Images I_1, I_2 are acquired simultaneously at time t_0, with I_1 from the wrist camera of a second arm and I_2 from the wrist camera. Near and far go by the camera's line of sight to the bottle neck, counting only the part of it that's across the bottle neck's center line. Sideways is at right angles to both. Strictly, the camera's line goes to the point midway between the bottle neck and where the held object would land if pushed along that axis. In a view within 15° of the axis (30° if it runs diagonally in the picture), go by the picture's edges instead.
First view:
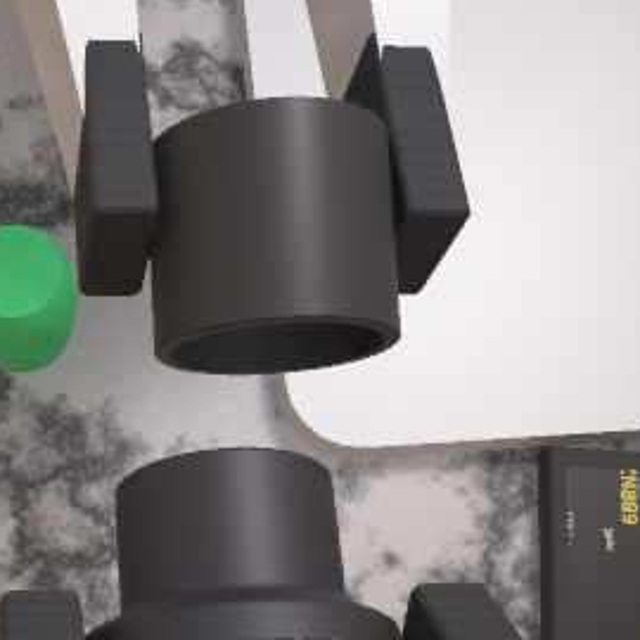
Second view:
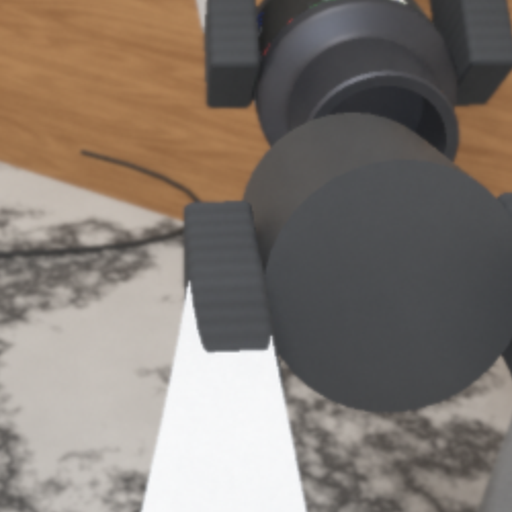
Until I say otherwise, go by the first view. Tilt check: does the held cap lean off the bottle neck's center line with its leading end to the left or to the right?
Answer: left

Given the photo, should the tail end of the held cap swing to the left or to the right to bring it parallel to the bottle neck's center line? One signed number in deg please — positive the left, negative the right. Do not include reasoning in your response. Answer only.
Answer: 2.4

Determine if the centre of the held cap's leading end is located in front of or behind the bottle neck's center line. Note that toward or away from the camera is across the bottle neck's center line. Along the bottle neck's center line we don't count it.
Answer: behind

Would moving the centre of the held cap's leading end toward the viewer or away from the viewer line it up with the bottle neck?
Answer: toward

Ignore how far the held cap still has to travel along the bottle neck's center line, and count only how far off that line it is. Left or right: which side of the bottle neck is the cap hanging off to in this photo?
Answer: right

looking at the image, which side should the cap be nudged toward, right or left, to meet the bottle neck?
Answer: left

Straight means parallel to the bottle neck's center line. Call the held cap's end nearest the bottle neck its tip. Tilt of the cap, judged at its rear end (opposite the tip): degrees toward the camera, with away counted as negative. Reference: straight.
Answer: 13.3°

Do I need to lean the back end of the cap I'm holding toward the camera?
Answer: No.
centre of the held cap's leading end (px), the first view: (275,349)
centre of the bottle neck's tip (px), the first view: (221,485)
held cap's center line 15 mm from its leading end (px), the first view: (268,232)
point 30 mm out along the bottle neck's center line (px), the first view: (202,261)
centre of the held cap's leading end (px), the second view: (347,218)
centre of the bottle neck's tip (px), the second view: (380,146)
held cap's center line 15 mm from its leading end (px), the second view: (373,256)
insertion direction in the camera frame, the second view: [-0.05, -0.42, 0.90]
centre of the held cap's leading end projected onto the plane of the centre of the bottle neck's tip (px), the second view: (325,156)
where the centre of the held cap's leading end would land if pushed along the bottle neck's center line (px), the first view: (290,489)

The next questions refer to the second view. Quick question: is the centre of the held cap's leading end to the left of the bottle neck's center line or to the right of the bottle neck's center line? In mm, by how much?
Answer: 8 mm left

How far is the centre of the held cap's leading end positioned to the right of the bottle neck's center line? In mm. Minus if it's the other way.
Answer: -8
